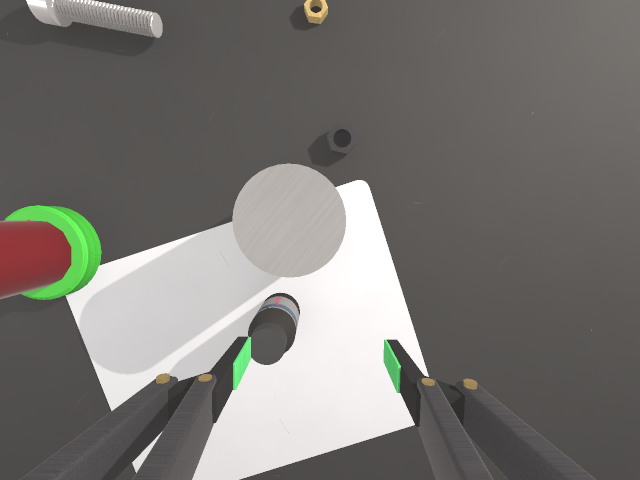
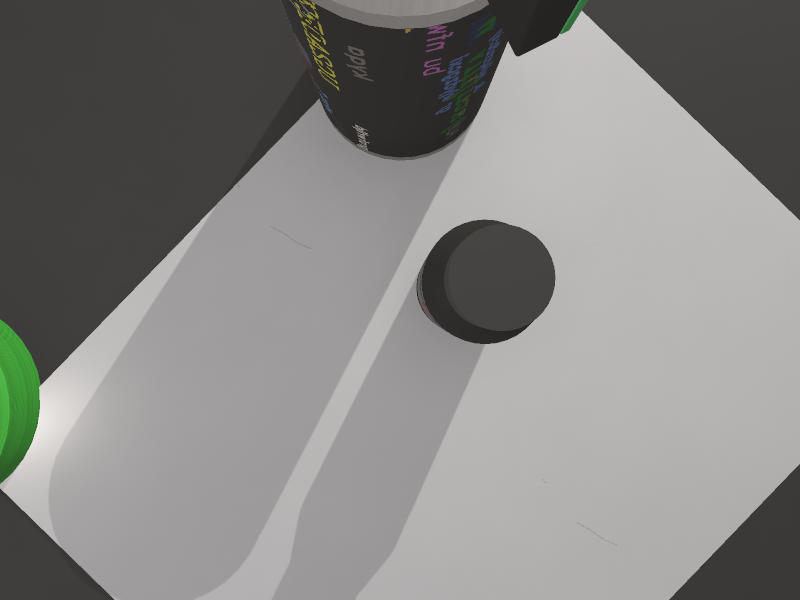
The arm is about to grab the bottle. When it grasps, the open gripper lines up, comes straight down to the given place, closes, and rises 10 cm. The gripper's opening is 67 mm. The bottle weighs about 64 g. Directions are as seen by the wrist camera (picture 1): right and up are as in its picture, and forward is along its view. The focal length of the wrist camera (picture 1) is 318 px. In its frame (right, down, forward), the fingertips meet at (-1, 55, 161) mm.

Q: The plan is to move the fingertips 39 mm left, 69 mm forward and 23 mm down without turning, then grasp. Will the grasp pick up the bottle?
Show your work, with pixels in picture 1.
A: Open fingertips: (217, 347) and (309, 349)
Their height above the table: 94 mm
Way in: clear.
Between the pads: nothing. They close 7 mm short of it.
Answer: No.

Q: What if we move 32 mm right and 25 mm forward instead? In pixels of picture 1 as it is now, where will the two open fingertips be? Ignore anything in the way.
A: (315, 333) and (430, 335)

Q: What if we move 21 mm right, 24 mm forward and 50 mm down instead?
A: (295, 419) and (411, 421)

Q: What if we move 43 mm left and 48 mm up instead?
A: (166, 253) and (298, 255)

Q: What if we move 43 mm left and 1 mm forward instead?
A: (168, 346) and (299, 349)
